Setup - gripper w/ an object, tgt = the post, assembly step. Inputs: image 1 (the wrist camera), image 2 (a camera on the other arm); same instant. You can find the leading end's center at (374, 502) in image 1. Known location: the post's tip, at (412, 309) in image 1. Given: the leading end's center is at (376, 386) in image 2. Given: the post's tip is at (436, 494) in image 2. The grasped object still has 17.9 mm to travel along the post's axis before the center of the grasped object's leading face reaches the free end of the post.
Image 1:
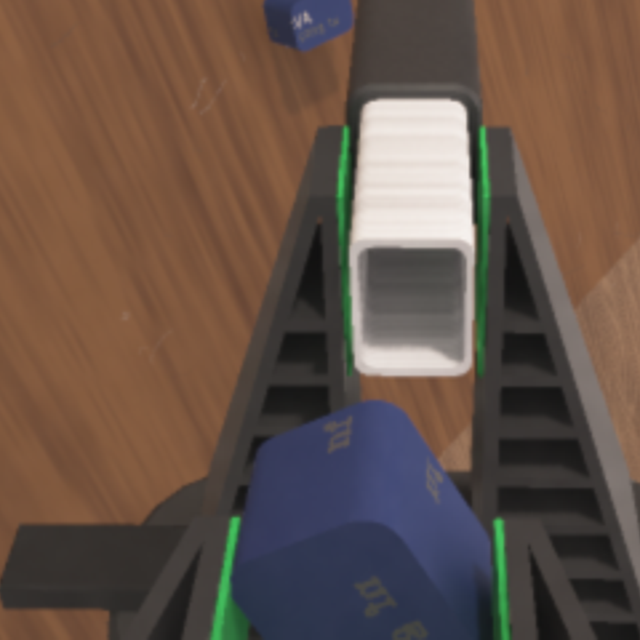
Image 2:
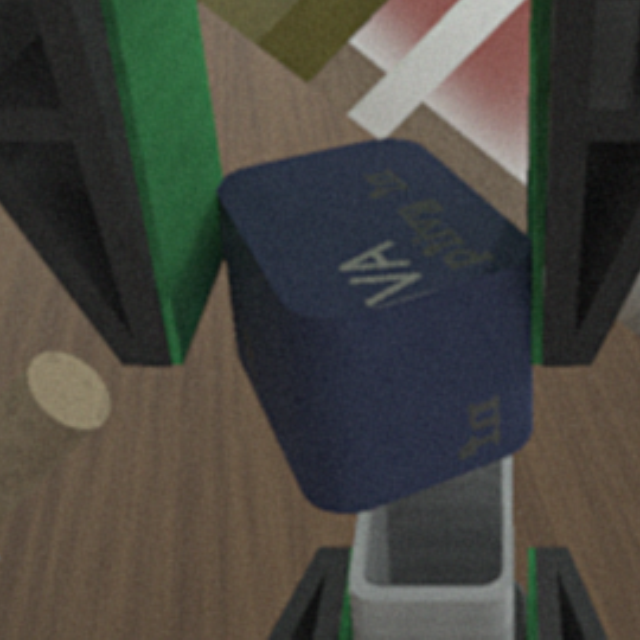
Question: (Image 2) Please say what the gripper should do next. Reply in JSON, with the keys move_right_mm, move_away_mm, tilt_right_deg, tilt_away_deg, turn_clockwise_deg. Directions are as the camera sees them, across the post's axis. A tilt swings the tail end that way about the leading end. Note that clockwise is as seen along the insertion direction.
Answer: {"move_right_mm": 4.1, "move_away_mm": 5.8, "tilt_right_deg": 0, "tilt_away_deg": -7, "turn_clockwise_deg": 28}

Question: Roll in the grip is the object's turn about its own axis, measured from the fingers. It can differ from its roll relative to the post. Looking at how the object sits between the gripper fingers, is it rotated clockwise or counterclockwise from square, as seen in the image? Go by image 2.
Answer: Counterclockwise

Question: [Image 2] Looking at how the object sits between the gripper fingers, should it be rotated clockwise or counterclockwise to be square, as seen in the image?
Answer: Clockwise
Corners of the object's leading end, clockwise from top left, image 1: (242, 447), (390, 387), (502, 554), (359, 606)
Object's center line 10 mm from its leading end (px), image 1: (366, 597)
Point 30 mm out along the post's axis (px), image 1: (408, 584)
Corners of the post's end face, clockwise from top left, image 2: (374, 408), (510, 408), (513, 600), (345, 600)
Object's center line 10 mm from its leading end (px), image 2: (366, 258)
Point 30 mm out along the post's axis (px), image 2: (424, 187)
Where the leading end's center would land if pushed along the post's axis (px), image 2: (388, 561)
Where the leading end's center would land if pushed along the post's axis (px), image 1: (381, 353)

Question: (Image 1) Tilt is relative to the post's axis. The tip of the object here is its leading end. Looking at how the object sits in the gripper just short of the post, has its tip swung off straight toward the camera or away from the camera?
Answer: Its tip has swung 7° away from the camera.

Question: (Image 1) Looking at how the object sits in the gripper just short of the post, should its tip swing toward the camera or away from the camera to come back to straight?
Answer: Its tip should swing 7° toward the camera.
